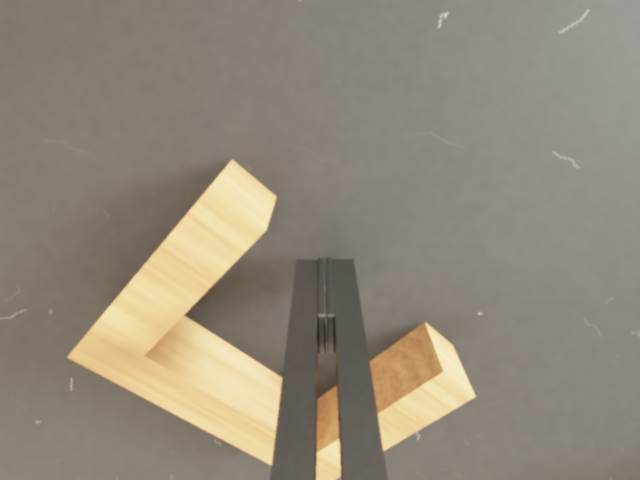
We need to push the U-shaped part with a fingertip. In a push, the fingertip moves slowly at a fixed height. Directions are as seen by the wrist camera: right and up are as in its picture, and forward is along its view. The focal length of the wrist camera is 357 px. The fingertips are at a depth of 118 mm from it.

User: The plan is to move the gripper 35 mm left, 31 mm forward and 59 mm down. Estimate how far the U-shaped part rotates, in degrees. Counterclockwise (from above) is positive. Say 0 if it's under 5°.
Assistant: 0
